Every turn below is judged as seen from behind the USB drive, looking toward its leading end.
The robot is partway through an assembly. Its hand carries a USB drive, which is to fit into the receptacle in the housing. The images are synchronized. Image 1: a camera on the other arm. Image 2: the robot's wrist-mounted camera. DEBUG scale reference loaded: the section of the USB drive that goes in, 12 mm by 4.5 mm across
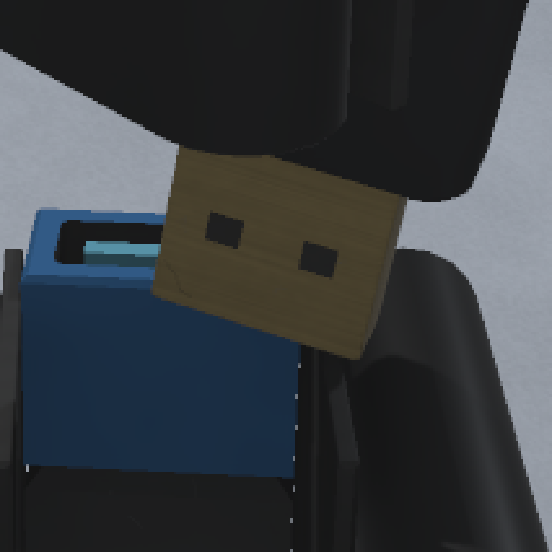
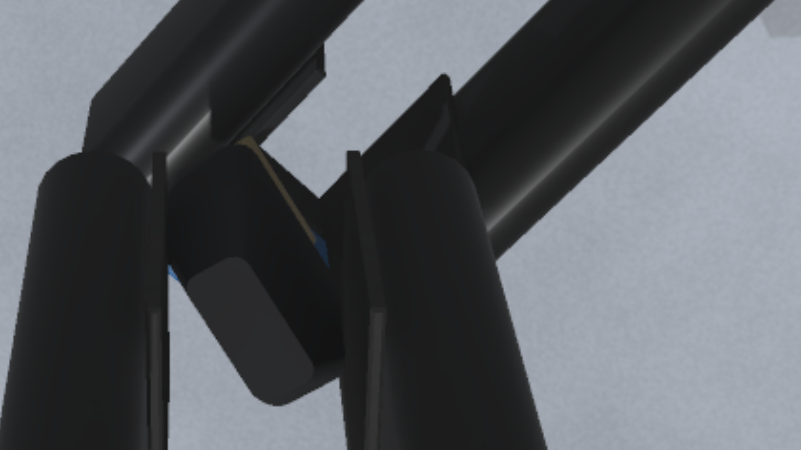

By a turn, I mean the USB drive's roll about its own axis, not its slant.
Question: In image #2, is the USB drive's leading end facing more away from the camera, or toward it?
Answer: Away
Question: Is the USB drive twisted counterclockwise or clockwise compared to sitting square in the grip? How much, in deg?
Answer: 31 deg counterclockwise
